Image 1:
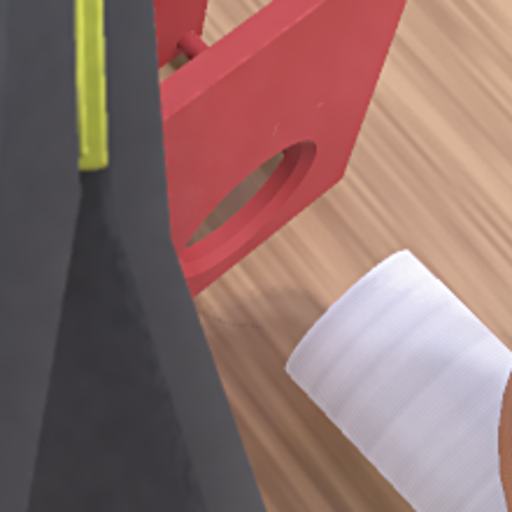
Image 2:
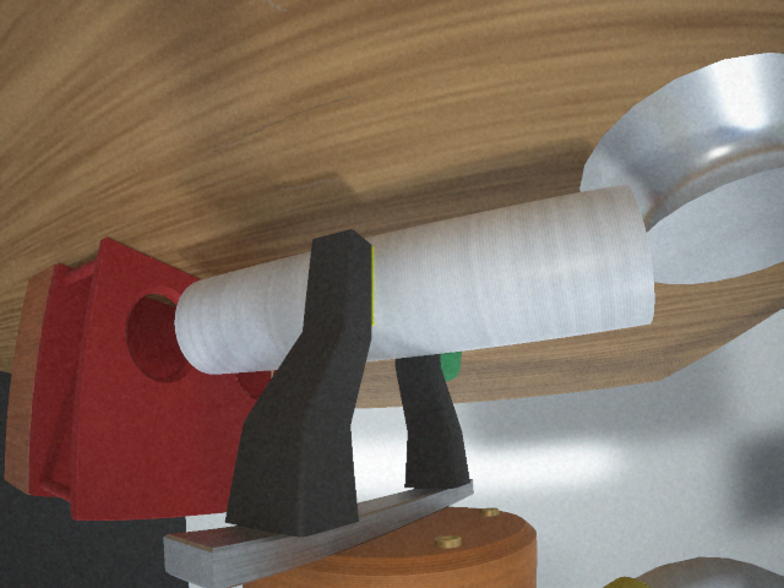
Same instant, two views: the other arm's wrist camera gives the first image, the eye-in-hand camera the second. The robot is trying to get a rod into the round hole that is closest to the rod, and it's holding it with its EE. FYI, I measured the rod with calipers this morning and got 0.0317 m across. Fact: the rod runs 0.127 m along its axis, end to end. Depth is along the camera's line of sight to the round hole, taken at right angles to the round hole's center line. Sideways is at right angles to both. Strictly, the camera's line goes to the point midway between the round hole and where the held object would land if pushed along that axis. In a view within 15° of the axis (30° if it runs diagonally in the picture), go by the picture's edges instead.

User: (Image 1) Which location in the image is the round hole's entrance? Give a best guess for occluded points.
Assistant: (247, 209)
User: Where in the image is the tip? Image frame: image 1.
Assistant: (348, 311)
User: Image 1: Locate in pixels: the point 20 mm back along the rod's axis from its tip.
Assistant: (427, 393)
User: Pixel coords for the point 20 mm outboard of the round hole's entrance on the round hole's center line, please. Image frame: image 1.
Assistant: (321, 285)
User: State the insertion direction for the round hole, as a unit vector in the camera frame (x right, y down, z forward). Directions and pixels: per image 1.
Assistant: [-0.64, -0.65, 0.41]
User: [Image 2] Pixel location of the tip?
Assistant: (211, 326)
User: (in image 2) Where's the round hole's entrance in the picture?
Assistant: (165, 334)
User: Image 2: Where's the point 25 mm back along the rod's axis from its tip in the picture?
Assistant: (267, 317)
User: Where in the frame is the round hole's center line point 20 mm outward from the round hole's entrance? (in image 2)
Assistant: (198, 328)
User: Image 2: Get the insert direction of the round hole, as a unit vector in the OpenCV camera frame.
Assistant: [-0.91, 0.16, 0.40]
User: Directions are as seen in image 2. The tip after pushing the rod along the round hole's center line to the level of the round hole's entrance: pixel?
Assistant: (164, 334)
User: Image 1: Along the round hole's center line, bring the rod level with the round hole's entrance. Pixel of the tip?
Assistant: (248, 209)
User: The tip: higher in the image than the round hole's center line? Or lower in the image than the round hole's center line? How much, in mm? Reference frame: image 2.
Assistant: Lower, 0.1 mm
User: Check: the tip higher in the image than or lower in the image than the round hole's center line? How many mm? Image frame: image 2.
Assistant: Lower, 0.1 mm
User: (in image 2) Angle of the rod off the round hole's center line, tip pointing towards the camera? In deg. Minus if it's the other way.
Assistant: 0
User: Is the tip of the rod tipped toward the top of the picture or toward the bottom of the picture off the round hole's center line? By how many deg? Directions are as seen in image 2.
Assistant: 0°
